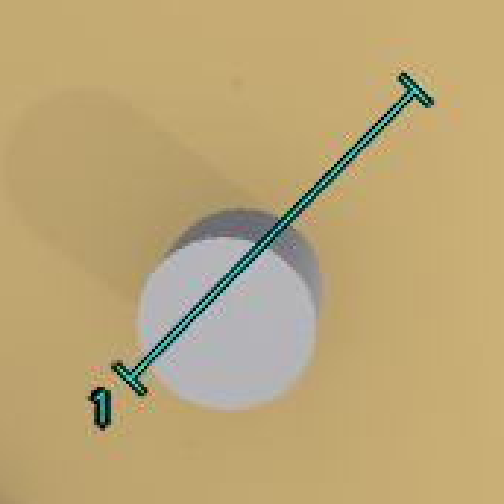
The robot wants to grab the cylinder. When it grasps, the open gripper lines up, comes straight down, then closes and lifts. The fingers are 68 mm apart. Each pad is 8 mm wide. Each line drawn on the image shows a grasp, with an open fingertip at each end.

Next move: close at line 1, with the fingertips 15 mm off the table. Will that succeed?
Yes
